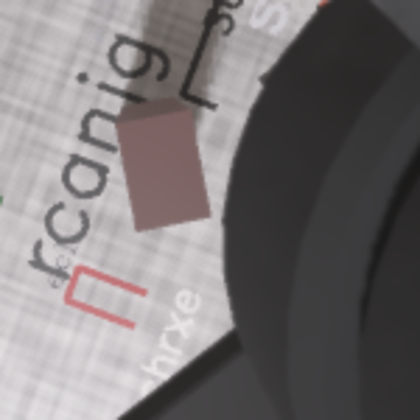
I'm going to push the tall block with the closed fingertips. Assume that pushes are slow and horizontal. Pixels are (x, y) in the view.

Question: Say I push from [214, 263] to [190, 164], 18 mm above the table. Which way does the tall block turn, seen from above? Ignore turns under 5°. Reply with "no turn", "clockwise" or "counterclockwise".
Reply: counterclockwise
